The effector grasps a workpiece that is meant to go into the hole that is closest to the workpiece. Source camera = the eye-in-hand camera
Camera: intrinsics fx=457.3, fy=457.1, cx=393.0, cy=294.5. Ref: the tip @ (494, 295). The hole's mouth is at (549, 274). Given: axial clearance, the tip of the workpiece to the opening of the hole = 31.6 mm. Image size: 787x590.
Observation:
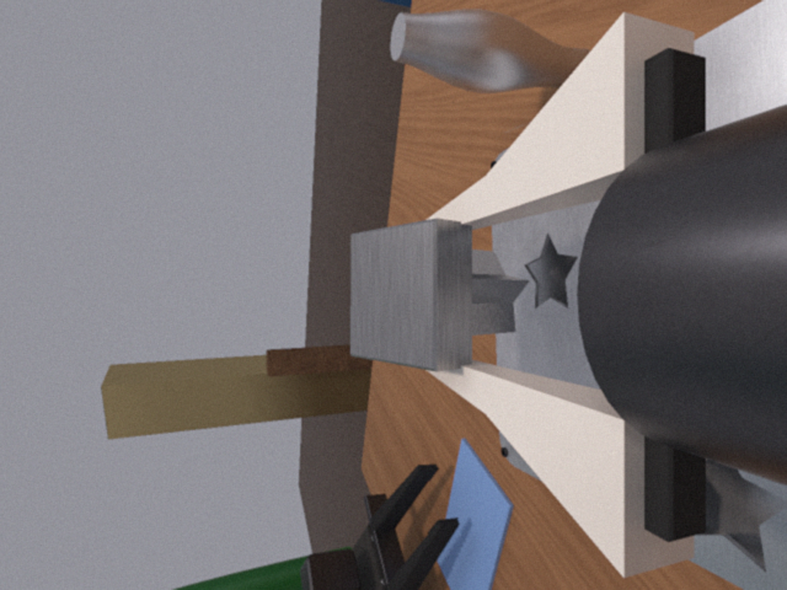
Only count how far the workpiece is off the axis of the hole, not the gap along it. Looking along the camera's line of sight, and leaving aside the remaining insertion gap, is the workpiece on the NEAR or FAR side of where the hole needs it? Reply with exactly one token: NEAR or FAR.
NEAR
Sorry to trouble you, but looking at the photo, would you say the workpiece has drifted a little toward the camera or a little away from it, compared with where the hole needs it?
toward
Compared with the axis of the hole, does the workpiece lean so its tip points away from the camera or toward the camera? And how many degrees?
Away, 18.6°
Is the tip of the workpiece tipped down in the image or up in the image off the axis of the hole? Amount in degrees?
Down, 1.4°
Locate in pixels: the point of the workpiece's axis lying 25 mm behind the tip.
(455, 295)
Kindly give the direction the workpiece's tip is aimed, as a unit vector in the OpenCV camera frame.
[0.78, 0.00, 0.63]
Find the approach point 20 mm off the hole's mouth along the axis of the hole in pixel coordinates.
(513, 274)
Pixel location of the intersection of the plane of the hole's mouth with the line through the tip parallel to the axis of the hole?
(552, 293)
